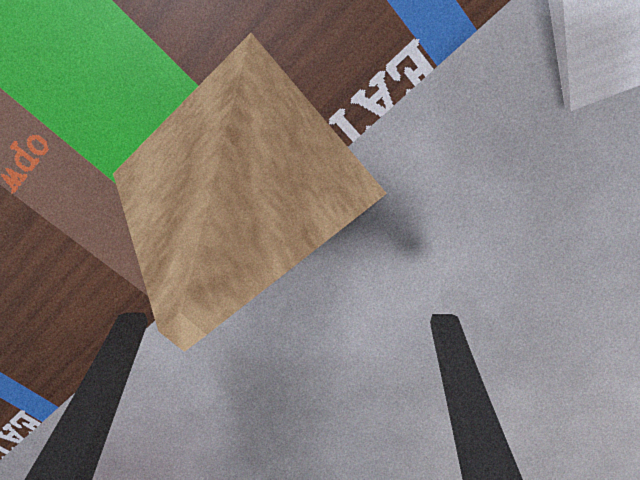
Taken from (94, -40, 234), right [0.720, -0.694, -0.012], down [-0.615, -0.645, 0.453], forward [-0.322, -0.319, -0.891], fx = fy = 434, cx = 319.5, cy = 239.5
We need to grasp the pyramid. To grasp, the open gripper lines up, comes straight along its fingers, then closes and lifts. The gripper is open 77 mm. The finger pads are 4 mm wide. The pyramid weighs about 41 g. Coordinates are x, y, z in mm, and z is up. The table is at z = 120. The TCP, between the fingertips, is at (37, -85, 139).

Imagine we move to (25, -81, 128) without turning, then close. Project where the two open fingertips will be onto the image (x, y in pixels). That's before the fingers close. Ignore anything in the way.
(123, 310) and (381, 311)

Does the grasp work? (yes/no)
no
